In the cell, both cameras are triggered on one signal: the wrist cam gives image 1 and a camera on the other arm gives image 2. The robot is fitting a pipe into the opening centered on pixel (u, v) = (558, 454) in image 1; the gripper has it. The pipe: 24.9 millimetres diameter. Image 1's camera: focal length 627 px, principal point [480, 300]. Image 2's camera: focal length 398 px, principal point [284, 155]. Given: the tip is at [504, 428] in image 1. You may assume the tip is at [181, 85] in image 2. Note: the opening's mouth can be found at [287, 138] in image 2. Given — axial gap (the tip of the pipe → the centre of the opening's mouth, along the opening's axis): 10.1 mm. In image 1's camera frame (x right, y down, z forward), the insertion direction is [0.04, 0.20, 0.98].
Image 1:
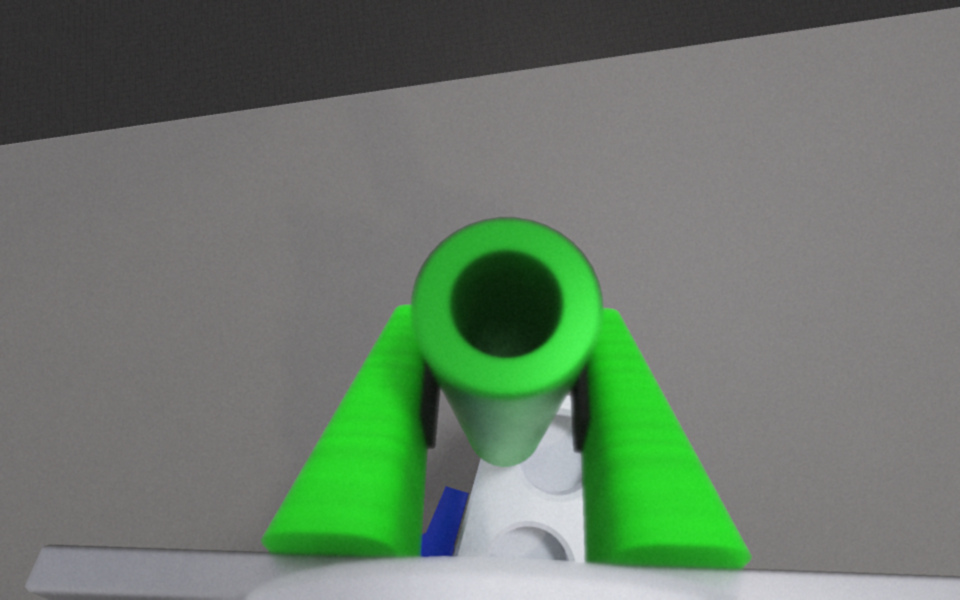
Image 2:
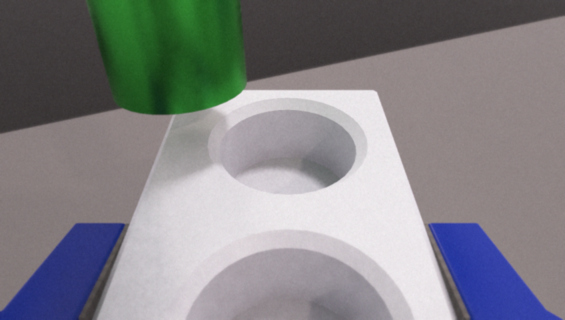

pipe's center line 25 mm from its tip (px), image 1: [504, 418]
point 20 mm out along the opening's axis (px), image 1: [563, 457]
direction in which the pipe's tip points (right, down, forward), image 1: [0.03, 0.31, 0.95]
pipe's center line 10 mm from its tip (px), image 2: [172, 32]
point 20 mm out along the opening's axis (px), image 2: [288, 43]
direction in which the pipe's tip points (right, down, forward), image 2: [0.03, 0.84, 0.54]
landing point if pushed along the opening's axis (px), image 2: [189, 129]
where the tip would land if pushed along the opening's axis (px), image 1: [504, 428]
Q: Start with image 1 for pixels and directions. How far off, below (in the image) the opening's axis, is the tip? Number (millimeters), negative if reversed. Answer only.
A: -8.8
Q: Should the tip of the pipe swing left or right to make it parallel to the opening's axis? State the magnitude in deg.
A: 0°
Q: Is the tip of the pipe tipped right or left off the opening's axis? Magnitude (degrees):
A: 0°
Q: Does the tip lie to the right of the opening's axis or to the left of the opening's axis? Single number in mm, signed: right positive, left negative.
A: -18.6
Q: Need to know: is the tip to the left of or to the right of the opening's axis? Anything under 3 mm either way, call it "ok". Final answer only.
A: left
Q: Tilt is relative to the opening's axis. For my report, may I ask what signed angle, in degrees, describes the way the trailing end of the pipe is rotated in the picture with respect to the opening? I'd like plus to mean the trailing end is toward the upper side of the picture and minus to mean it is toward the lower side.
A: +7°
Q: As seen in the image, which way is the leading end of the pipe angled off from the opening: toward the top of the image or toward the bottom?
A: bottom
